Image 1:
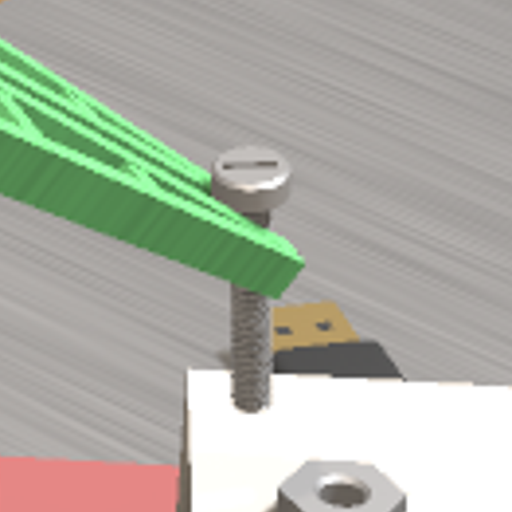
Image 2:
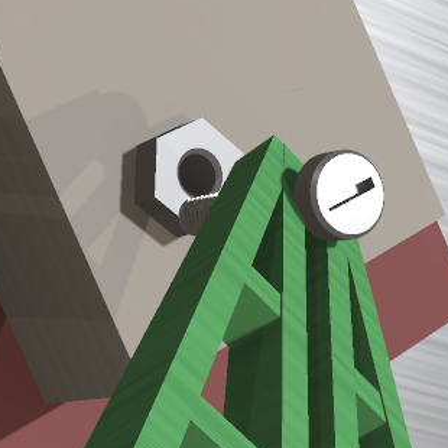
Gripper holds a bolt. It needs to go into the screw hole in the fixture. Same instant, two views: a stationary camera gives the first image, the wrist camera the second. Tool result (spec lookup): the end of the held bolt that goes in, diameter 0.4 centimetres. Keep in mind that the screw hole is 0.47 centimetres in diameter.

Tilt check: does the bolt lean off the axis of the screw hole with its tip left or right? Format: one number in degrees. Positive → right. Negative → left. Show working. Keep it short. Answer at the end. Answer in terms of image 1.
Tip at x=251, y=403
20 mm back along its center line: x=250, y=229
If it were straight, that would be at x=266, y=225
The difference has a component of 15.0 px left
At about 10.52 px/mm, that's 15.0 / 10.52 = 1.4 mm
Its rear end leans asin(1.4 / 20) = 4° that way, so its tip points right
Final answer: 4

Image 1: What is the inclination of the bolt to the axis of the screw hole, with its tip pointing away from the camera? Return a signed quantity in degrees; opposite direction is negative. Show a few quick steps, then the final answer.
Tip at x=251, y=403
20 mm back along its center line: x=250, y=229
If it were straight, that would be at x=266, y=225
The difference has a component of 5.3 px towards the camera
At about 5.2 px/mm, that's 5.3 / 5.2 = 1.0 mm
Its rear end leans asin(1.0 / 20) = 3° that way, so its tip points away from the camera
Final answer: 3

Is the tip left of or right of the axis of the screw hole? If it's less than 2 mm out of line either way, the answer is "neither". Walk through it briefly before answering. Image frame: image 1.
Tip at x=251, y=403, screw hole at x=342, y=491
Gap along the axis ≈ 11.2 mm
Pushed straight in, it lands at x=243, y=499
Its miss has a component of 97.9 px left
Scale that way ≈ 10.22 px/mm
Offset = 97.9 / 10.22 = 9.6 mm
Final answer: left

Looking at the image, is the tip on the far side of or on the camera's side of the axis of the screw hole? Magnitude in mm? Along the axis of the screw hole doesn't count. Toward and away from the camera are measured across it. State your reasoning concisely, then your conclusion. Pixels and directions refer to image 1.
Image 1: tip at x=251, y=403, screw hole at x=342, y=491
Image 2: tip at x=194, y=216, screw hole at x=200, y=174
Let g be the gap along the axis, d the offset away from image 1's camera, and s the offset to the right in image 1
s ≈ -9.6 mm
In image 1 it looks 7.5 mm out along the axis: 0.84 g + 0.54 d + 0.01 s = 7.5
In image 2 it looks 3.9 mm across the axis (down is positive): -1.0 d - 0.05 s = 3.9
Solving: g = 11.2 mm, d = -3.4 mm
Final answer: camera's side, 3.4 mm
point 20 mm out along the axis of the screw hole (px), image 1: x=358, y=317
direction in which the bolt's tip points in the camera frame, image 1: [0.08, 0.86, 0.50]
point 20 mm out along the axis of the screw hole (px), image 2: x=306, y=140
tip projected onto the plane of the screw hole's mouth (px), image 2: x=139, y=231
